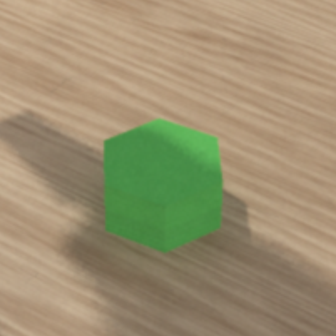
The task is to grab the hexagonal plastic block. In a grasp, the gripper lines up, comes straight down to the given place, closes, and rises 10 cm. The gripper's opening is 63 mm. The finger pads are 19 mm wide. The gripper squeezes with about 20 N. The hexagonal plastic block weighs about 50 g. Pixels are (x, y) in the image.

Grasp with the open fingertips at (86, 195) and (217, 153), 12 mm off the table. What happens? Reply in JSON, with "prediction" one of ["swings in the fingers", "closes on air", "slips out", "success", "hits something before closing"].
{"prediction": "success"}
